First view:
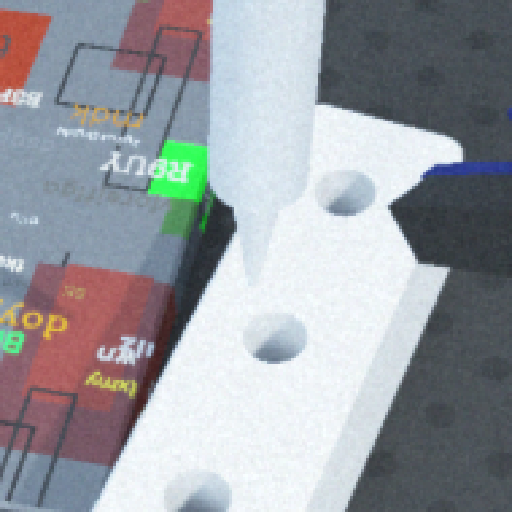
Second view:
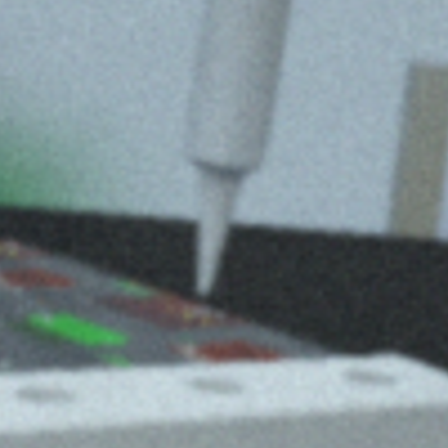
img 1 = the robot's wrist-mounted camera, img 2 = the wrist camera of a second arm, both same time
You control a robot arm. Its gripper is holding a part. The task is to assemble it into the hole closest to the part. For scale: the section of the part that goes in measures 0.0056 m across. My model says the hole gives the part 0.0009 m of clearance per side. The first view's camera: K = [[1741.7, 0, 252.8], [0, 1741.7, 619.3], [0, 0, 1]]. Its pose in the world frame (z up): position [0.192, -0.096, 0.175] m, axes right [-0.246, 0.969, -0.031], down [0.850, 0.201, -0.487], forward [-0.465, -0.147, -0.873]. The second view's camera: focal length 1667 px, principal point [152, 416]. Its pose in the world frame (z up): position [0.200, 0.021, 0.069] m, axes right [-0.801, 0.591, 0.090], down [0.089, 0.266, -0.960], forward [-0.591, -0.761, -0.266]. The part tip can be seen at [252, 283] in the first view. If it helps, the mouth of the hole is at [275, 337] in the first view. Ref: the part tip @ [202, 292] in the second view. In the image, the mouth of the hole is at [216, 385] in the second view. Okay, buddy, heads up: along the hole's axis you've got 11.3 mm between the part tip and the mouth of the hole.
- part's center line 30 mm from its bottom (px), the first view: [264, 68]
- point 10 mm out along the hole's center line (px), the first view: [273, 278]
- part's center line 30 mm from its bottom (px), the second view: [242, 38]
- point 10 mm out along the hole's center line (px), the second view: [224, 305]
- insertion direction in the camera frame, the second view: [-0.09, 0.96, 0.27]
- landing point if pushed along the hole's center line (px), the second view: [193, 383]
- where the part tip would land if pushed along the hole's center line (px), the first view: [255, 349]
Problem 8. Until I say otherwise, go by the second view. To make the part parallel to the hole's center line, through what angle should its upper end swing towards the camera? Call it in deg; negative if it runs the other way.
-2.7
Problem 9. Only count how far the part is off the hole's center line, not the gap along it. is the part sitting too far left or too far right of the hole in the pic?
too far left
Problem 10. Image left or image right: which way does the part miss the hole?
Image left
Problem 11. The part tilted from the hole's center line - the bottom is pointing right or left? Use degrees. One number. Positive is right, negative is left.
-3.0
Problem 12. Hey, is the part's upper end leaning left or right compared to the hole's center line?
right
